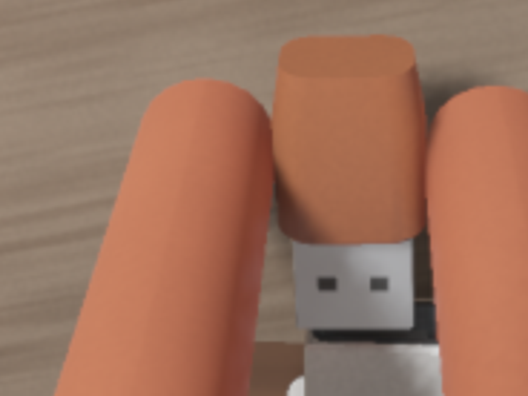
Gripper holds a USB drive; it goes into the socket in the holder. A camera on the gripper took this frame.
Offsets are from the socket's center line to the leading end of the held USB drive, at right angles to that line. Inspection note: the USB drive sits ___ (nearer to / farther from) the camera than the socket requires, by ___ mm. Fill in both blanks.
Nearer to, 0.8 mm
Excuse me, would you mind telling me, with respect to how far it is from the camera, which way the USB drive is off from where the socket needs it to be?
Too near the camera
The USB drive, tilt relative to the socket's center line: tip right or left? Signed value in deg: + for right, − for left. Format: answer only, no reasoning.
2.6
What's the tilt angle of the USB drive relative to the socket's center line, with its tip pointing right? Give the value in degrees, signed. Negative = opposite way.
2.6
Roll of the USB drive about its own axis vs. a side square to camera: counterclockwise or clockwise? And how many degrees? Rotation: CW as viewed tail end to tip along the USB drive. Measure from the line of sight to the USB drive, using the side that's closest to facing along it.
Clockwise, 1.7°
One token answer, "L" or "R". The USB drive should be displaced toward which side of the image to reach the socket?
R
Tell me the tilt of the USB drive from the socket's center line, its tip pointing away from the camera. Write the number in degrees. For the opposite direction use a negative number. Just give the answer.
0.0
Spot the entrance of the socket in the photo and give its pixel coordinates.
[380, 320]
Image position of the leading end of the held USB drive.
[355, 315]
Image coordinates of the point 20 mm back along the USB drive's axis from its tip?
[349, 148]
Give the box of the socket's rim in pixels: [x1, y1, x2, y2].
[319, 302, 442, 339]
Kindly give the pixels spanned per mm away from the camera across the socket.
6.6
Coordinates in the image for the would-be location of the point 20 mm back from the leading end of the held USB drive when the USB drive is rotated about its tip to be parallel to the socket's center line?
[358, 148]
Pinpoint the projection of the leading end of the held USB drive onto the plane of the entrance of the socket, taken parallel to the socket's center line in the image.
[354, 325]
